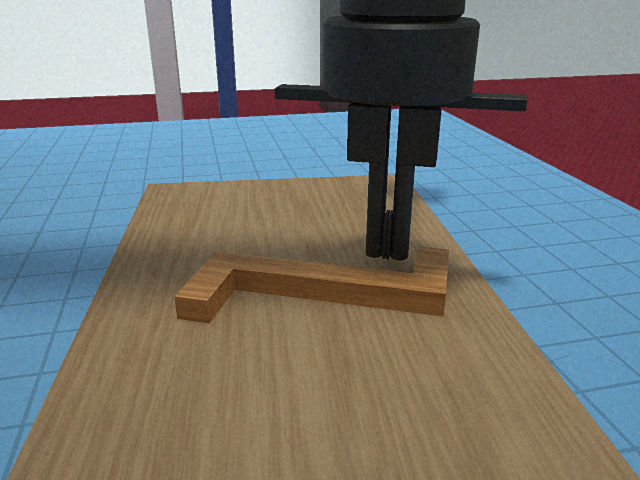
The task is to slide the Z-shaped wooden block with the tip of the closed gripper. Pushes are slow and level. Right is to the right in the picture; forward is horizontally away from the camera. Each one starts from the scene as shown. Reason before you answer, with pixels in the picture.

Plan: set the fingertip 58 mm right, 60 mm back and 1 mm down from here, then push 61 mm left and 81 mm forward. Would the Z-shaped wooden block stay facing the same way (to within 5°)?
Center of mass: (322, 281)
Path: (518, 313) to (378, 241)
Looking along the push, its line passes 60 mm right of the center of mass.
Pushing on the right turns it counterclockwise.
Answer: No

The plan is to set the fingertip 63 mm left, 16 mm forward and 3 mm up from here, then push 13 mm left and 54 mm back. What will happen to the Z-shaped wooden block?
Center of mass: (322, 281)
Path: (280, 238) to (248, 282)
Looking along the push, its line passes 36 mm right of the center of mass.
Pushing on the right turns it counterclockwise.
Answer: It slides, and turns counterclockwise by about 20° (seen from above).
